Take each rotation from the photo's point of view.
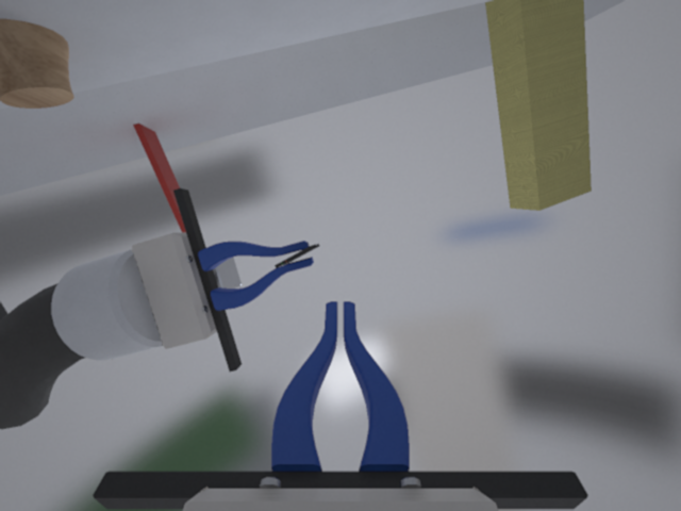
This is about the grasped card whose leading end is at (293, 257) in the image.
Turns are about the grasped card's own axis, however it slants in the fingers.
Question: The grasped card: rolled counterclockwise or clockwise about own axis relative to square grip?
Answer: counterclockwise
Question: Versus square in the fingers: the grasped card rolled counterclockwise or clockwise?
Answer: counterclockwise
